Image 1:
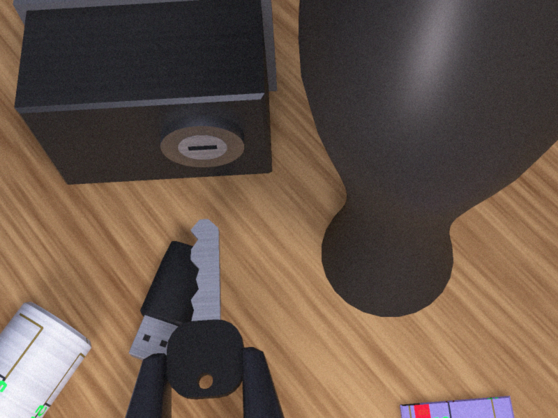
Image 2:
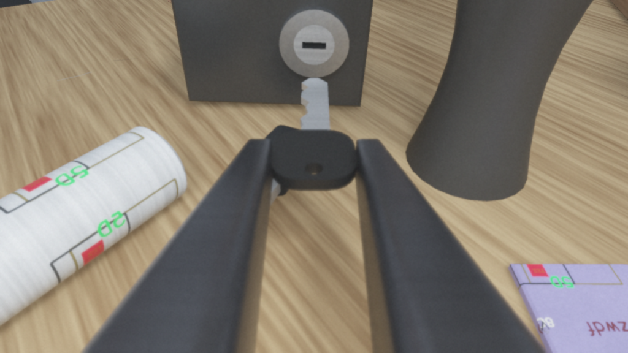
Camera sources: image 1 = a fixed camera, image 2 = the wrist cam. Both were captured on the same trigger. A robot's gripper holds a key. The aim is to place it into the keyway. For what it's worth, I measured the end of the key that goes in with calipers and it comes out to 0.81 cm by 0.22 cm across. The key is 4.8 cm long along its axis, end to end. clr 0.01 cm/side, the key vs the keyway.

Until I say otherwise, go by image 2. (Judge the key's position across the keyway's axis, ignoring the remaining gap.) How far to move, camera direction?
2.2 mm toward the camera.
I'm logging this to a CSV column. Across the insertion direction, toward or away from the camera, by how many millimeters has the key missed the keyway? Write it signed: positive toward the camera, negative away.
-2.2
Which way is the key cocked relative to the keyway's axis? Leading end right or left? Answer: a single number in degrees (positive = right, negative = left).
0
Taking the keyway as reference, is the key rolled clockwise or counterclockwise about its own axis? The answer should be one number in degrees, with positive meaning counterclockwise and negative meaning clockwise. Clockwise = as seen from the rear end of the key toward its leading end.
2
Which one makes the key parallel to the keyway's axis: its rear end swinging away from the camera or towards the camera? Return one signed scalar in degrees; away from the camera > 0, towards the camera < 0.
0
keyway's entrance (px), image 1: [202, 147]
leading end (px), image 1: [204, 220]
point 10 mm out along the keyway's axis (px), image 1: [202, 178]
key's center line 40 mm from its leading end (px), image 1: [205, 364]
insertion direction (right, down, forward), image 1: [-0.04, -0.91, 0.42]
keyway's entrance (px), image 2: [314, 45]
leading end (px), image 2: [314, 81]
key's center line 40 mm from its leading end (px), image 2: [314, 161]
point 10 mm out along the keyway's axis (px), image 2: [313, 57]
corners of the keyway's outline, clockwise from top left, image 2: [302, 41], [326, 42], [325, 49], [302, 48]
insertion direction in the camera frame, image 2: [0.01, -0.64, 0.77]
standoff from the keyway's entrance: 22.0 mm
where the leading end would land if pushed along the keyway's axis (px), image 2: [314, 51]
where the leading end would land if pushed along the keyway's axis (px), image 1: [204, 151]
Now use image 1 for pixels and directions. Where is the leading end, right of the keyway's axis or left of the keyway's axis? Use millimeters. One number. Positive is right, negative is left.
0.5
